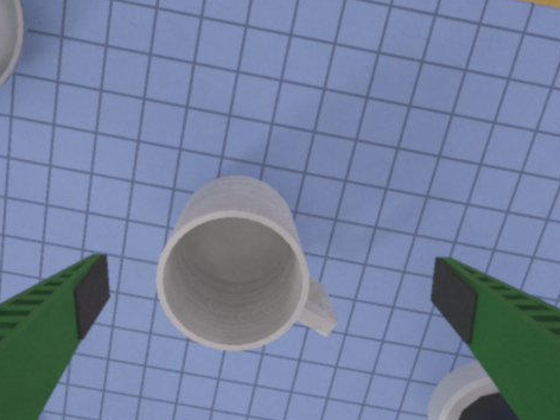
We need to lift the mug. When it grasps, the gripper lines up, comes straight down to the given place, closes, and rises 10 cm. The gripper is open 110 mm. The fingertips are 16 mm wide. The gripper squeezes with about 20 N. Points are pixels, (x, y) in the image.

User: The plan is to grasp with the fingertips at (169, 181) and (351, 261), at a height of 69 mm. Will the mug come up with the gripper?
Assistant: No.
